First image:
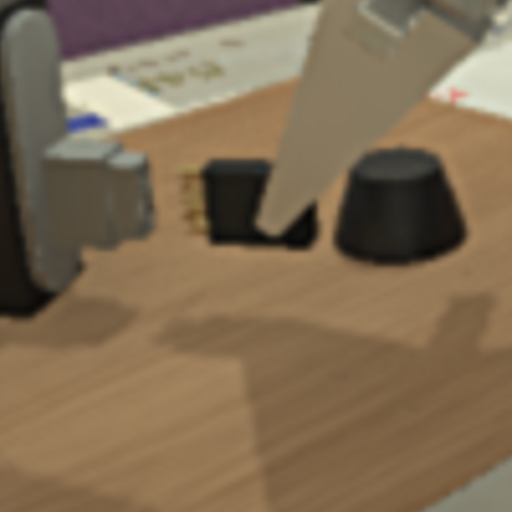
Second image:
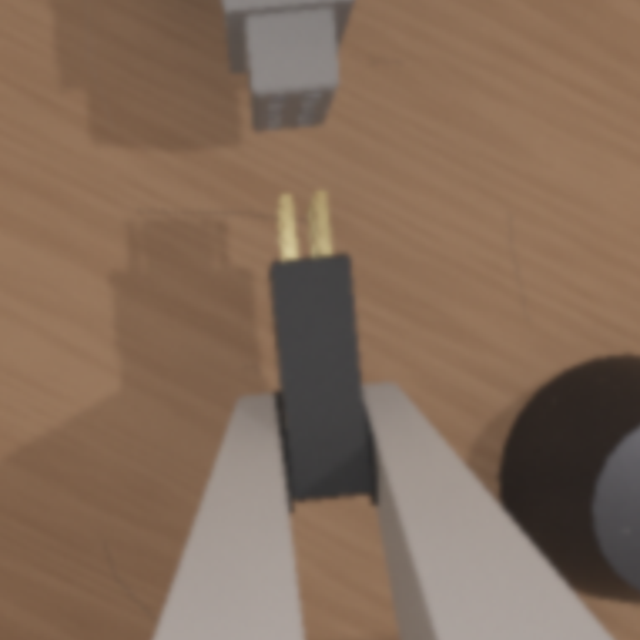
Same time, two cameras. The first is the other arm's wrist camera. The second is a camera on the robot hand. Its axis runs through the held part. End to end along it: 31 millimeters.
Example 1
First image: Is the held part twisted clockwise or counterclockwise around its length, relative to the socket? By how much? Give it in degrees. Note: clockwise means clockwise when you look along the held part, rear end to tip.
0.0°
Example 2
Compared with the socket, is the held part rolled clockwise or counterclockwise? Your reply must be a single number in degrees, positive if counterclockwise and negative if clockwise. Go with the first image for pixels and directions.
0.0
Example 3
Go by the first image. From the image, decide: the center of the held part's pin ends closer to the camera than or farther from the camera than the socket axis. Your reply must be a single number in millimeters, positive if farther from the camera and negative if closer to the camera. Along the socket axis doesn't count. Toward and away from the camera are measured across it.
0.0
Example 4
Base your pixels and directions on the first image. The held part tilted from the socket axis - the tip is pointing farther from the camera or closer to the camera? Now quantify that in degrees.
closer, 0.1°
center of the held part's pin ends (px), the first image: x=184, y=199
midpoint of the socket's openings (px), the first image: x=146, y=197
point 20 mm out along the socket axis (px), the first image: x=225, y=201
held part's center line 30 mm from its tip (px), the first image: x=307, y=206
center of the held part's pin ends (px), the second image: x=299, y=201
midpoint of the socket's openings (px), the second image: x=292, y=112
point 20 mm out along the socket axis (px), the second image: x=309, y=297
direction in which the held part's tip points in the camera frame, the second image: [-0.10, -0.99, -0.09]
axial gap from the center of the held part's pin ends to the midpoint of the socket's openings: 9.6 mm
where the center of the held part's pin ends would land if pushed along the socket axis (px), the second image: x=291, y=112
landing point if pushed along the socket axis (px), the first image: x=146, y=197
